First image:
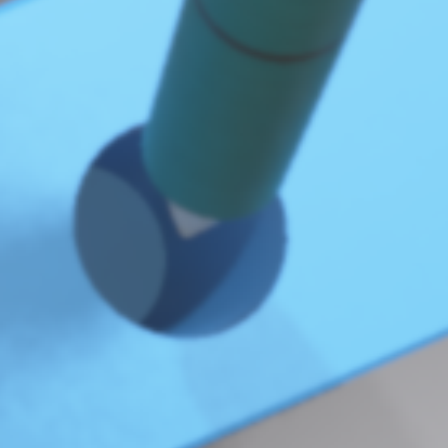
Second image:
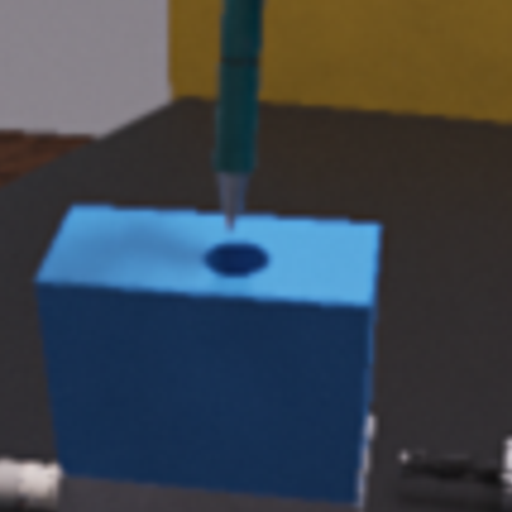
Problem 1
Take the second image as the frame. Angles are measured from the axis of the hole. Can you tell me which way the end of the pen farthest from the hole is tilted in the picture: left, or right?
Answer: Right
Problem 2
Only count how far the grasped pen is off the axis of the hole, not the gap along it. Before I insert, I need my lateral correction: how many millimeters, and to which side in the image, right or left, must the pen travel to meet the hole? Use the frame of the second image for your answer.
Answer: 1.5 mm, right
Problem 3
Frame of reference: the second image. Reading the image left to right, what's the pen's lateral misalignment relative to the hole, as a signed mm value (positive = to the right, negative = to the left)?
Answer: -1.5 mm
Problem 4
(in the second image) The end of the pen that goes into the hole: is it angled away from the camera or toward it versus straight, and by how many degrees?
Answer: Toward the camera, 17°
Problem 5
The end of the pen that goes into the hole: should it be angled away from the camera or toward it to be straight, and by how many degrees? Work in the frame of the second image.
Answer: Away from the camera, 17°
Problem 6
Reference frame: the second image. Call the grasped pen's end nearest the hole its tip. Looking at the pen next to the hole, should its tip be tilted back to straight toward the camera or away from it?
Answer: Its tip should be tilted back away from the camera.
